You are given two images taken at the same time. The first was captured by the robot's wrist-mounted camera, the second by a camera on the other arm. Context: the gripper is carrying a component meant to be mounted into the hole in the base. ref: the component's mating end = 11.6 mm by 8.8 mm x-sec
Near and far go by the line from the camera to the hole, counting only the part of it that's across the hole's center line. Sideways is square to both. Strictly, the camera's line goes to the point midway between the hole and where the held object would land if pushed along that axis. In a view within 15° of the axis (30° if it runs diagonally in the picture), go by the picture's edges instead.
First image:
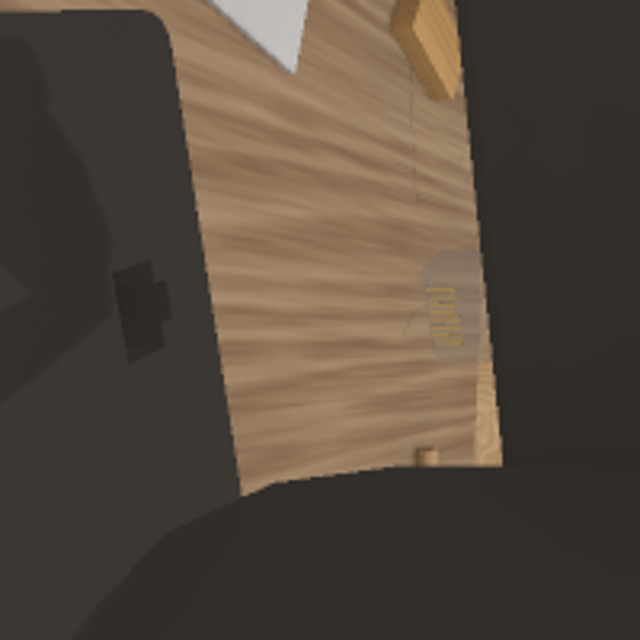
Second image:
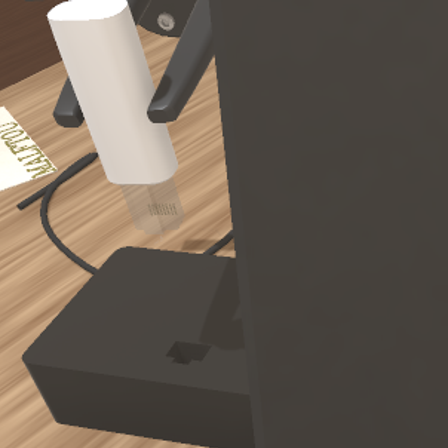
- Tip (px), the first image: [437, 303]
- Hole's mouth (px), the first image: [139, 311]
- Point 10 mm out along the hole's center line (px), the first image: [209, 313]
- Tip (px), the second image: [161, 223]
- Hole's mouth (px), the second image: [188, 351]
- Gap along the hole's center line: 43 mm
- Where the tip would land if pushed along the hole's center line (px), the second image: [202, 345]
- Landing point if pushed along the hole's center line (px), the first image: [117, 295]

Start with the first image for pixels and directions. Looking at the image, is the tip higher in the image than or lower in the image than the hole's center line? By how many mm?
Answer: Higher, 2 mm

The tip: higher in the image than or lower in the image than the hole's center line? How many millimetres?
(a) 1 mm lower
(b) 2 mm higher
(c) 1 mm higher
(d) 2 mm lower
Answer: b

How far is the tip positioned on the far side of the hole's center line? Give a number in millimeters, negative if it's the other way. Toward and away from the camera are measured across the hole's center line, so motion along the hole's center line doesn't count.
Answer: -4

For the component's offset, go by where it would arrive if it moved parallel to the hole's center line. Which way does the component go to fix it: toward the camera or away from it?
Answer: Away from the camera, 4 mm.

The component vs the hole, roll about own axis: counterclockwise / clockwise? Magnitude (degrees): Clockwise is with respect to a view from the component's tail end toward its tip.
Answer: Counterclockwise, 9.3 degrees

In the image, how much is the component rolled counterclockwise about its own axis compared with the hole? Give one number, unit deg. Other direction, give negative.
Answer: 9.3

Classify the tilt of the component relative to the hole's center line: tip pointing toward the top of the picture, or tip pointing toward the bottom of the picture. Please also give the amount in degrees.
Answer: 0.0 degrees

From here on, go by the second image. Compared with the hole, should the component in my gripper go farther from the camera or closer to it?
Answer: It should go closer to the camera.

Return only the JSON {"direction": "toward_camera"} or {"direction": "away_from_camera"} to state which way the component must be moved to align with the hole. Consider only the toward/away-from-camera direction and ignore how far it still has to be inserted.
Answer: {"direction": "toward_camera"}
